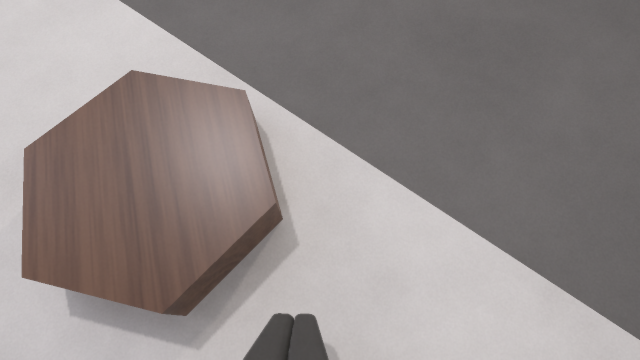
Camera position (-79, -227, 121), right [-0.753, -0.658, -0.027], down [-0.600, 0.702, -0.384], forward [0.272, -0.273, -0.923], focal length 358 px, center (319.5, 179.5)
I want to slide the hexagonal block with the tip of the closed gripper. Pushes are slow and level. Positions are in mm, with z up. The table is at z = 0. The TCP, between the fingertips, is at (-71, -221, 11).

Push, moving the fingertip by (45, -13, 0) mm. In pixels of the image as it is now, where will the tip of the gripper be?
(218, 198)

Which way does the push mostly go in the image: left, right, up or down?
up

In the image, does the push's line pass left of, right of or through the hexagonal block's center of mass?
Right of it

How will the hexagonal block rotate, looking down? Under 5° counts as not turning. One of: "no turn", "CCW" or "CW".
CCW
